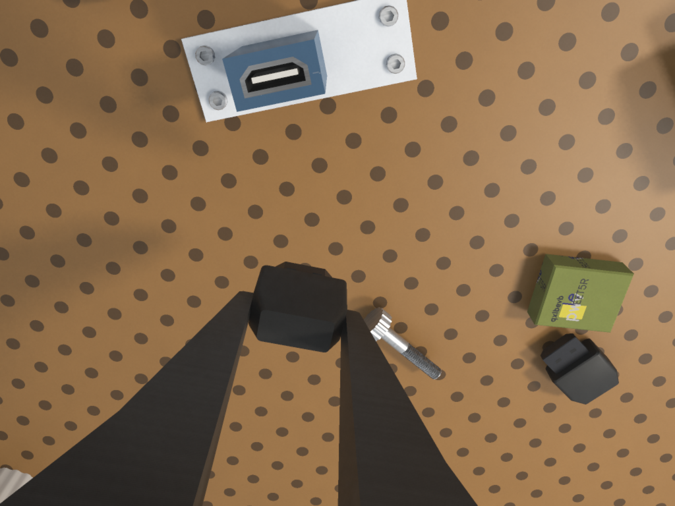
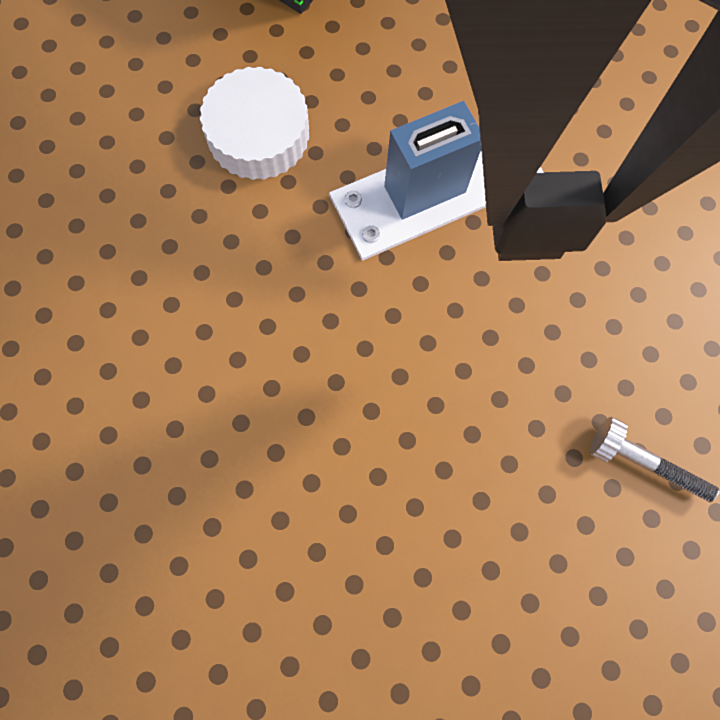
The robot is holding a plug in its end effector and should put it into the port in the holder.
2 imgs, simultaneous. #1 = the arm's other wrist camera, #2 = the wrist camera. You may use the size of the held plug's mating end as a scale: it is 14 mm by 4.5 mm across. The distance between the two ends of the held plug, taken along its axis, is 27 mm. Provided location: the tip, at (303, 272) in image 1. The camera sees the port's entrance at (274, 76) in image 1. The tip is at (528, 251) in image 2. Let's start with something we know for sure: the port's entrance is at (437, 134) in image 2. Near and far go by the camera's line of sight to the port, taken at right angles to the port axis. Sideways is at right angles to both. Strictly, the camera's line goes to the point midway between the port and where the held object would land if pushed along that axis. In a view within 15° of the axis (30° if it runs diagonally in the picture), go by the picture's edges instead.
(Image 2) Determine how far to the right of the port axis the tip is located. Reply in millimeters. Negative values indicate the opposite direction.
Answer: +30.8

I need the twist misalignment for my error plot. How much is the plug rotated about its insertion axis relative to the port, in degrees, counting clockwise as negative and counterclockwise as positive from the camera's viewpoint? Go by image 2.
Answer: -23°

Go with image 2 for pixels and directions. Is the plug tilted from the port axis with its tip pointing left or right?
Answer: Right

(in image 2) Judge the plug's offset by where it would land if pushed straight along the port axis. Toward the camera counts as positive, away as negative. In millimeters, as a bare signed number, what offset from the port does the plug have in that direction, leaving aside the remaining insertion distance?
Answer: 31.6

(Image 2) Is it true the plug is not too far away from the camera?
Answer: Yes

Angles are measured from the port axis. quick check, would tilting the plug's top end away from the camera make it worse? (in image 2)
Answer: yes

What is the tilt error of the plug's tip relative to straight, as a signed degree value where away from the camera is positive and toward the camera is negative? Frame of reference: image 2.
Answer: -2°
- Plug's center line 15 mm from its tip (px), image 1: (299, 302)
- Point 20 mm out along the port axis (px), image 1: (264, 91)
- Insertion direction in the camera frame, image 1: [0.00, -0.44, 0.90]
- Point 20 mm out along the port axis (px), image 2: (448, 85)
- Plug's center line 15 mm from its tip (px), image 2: (546, 219)
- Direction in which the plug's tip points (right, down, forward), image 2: [0.00, 0.28, 0.96]
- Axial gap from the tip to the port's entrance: 17.1 mm
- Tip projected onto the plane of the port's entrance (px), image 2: (510, 278)
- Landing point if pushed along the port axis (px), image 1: (307, 243)

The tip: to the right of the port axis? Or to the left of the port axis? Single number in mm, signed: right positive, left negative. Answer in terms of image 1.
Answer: +18.1

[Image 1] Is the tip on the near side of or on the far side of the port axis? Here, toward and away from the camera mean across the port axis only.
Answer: Far side

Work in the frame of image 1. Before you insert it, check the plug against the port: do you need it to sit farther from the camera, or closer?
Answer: Closer
